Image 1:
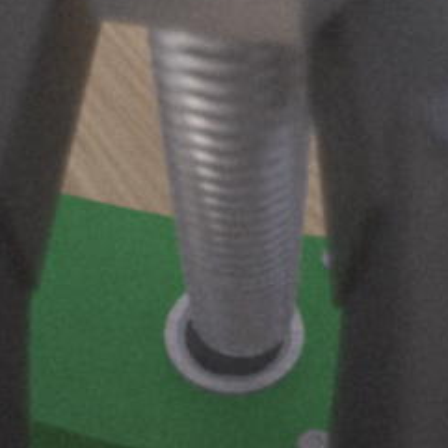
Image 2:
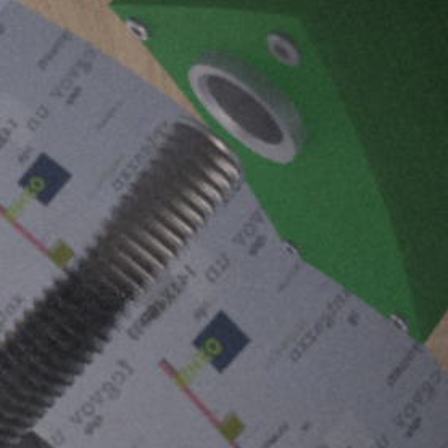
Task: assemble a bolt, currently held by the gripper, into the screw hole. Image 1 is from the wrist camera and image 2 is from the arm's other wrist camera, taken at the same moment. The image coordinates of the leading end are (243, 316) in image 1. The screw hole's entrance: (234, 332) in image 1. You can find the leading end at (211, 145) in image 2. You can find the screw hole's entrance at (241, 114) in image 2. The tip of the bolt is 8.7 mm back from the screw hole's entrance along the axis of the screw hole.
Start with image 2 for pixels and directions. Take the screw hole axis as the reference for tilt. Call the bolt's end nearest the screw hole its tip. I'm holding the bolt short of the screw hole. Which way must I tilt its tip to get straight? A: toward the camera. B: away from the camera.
B

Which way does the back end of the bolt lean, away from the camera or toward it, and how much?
Away from the camera, 2.1 degrees.
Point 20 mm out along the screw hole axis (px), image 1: (237, 287)

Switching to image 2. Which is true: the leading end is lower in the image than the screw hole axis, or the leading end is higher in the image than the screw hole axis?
Higher
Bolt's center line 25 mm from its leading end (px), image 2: (125, 255)

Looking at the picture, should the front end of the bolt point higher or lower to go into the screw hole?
lower

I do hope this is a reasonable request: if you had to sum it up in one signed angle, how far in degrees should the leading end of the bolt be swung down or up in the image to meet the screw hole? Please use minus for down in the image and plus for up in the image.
-1.7°

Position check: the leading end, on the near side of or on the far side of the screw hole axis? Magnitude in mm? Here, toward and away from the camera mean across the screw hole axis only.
1 mm to the near side

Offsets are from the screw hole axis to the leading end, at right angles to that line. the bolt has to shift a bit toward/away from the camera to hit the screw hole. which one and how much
away, 1 mm
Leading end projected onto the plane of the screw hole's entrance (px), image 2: (238, 109)
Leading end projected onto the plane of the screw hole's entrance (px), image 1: (241, 334)
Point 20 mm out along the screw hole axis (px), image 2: (176, 197)
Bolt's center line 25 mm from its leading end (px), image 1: (240, 245)
